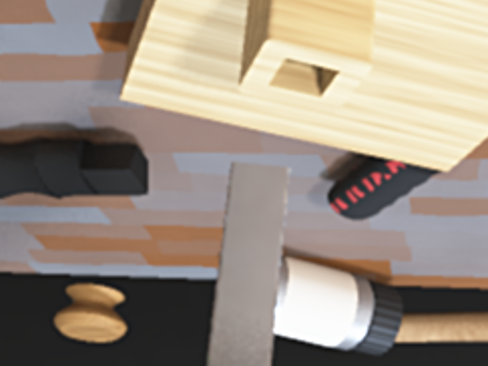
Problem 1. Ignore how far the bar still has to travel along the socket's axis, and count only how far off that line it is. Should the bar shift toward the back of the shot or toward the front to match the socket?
Toward the back
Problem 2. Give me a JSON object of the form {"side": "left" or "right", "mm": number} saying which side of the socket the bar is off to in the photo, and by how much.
{"side": "left", "mm": 6}
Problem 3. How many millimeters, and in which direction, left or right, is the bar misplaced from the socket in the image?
6 mm, left
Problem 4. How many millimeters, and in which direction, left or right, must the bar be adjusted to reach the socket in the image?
6 mm, right
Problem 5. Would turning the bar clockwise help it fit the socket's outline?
Yes.
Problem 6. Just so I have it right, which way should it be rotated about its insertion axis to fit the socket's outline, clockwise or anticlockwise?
Clockwise
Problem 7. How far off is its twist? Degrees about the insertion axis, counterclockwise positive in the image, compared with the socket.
+16
